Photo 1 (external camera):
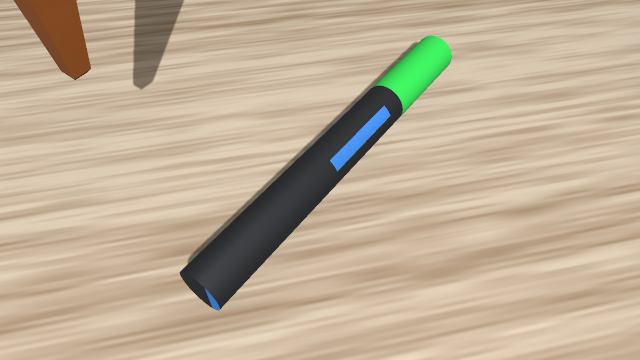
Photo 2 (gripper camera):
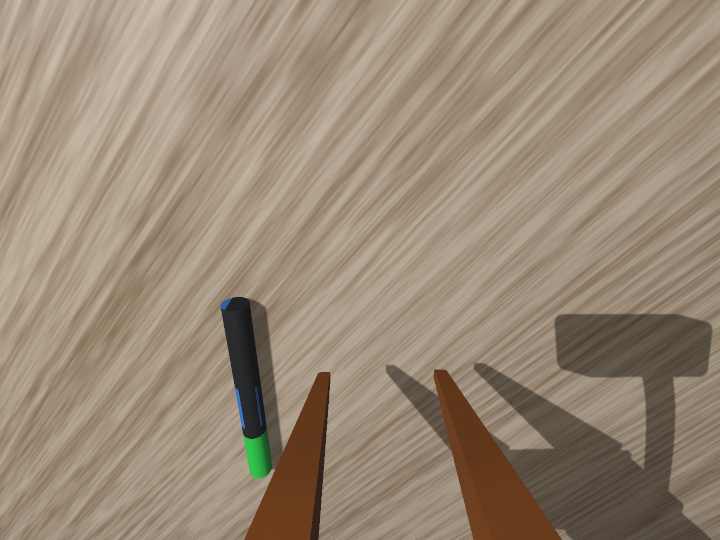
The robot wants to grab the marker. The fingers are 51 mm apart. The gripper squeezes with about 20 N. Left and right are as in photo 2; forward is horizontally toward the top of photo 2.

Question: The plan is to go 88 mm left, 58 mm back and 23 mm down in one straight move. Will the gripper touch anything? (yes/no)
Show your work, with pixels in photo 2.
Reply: Path of the gripper's tip: (382, 373) to (233, 423)
Height above the table: 49 mm to 27 mm
Nothing is in the way.
Answer: no
